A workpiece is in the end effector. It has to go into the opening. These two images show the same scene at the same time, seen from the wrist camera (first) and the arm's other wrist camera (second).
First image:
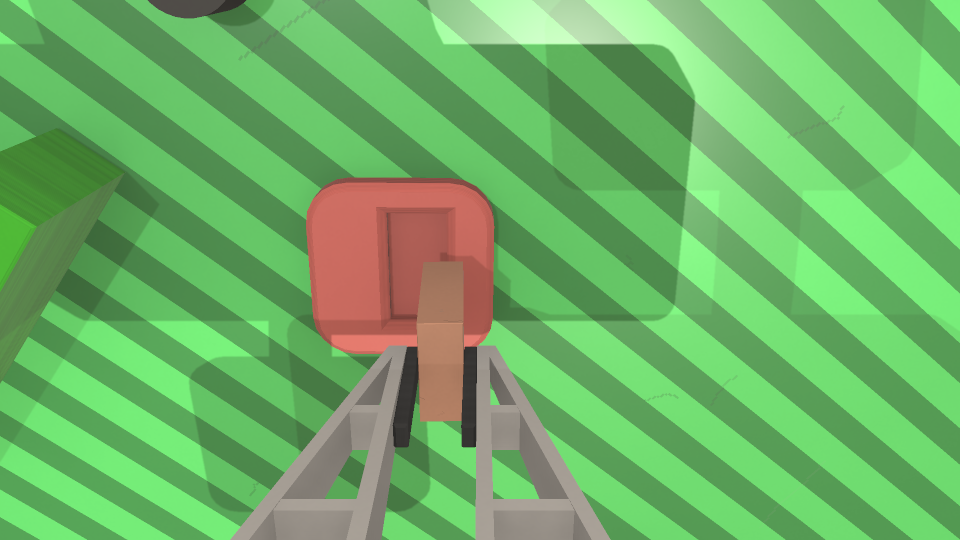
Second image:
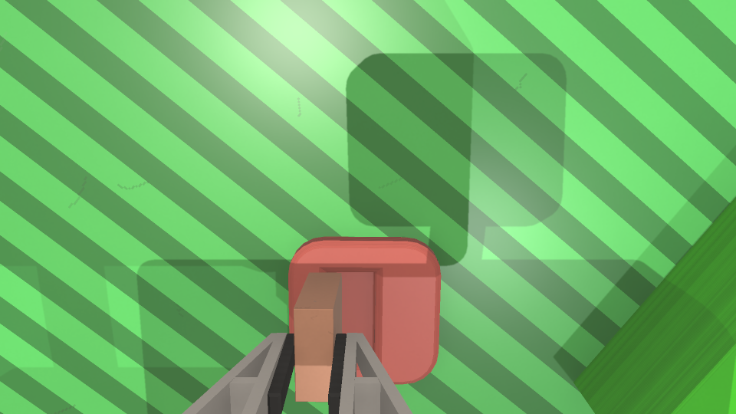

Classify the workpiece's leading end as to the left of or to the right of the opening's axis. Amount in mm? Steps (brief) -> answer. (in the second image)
Leading end at (325, 311), opening at (350, 319)
Gap along the axis ≈ 7.4 mm
Pushed straight in, it lands at (327, 301)
Its miss has a component of 25.3 px left
Scale that way ≈ 3.65 px/mm
Offset = 25.3 / 3.65 = 6.9 mm
Final answer: left, 6.9 mm
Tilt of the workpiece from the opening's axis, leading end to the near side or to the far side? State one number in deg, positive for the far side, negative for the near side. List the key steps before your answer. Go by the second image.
Leading end at (325, 311)
20 mm back along its center line: (318, 341)
If it were straight, that would be at (319, 343)
The difference has a component of 2.3 px to the near side
At about 4.09 px/mm, that's 2.3 / 4.09 = 0.6 mm
Its back end leans asin(0.6 / 20) = 2° that way, so its leading end points to the far side
Final answer: 2
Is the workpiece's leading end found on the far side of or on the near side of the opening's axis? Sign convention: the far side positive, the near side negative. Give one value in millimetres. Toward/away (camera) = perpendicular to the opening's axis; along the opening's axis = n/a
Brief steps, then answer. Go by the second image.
The second image: leading end at (325, 311), opening at (350, 319)
The first image: leading end at (444, 305), opening at (417, 271)
Let g be the gap along the axis, d the offset away from the second image's camera, and s the offset to the right in the second image
s ≈ -6.9 mm
In the second image it looks -1.6 mm out along the axis: 0.37 g + 0.93 d + 0.05 s = -1.6
In the first image it looks 6.3 mm out along the axis: 0.38 g - 0.92 d + 0.07 s = 6.3
Solving: g = 7.4 mm, d = -4.3 mm
Final answer: -4.3
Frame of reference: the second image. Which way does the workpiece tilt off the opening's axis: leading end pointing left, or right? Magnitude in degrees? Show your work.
Leading end at (325, 311)
20 mm back along its center line: (318, 341)
If it were straight, that would be at (319, 343)
The difference has a component of 2.2 px left
At about 4.37 px/mm, that's 2.2 / 4.37 = 0.5 mm
Its back end leans asin(0.5 / 20) = 1° that way, so its leading end points right
Final answer: right, 1°
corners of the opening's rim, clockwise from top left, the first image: (385, 215), (446, 216), (447, 323), (389, 323)
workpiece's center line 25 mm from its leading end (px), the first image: (441, 364)
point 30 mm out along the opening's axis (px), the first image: (405, 330)
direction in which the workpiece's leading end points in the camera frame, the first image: [-0.02, -0.40, 0.92]
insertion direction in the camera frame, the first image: [0.00, -0.37, 0.93]
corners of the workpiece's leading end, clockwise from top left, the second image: (309, 272), (341, 272), (342, 350), (310, 349)
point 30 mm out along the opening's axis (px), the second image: (347, 369)
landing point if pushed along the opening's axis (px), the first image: (445, 292)
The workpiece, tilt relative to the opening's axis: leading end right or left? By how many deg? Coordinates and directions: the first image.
left, 1°
